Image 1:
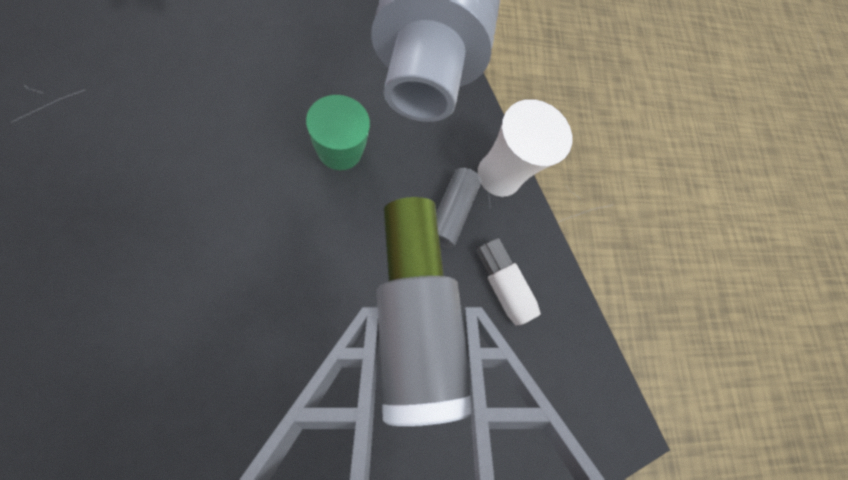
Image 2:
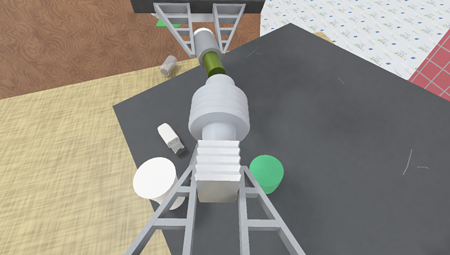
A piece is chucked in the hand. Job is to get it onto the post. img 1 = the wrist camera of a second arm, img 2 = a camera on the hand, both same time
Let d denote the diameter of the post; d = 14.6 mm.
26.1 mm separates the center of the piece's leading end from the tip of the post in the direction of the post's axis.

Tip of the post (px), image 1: (409, 207)
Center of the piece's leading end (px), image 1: (419, 100)
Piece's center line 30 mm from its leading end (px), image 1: (438, 14)
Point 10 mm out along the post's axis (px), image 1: (406, 175)
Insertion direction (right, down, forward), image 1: [0.10, 0.95, -0.31]
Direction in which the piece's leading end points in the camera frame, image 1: [-0.19, 0.94, -0.28]
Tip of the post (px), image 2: (216, 74)
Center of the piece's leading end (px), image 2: (220, 85)
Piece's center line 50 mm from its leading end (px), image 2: (218, 148)
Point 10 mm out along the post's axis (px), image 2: (220, 83)
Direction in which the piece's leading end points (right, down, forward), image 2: [0.00, -0.77, 0.64]
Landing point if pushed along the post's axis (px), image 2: (211, 62)
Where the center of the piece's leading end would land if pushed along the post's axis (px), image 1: (428, 187)
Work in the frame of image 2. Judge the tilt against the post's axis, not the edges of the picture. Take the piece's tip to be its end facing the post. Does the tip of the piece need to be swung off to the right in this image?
No.
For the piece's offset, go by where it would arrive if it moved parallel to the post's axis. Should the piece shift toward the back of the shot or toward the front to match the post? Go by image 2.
Toward the back
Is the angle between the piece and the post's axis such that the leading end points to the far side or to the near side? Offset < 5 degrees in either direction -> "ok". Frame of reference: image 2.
Far side
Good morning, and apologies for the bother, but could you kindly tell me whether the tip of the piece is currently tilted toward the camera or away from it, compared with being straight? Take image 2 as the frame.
Away
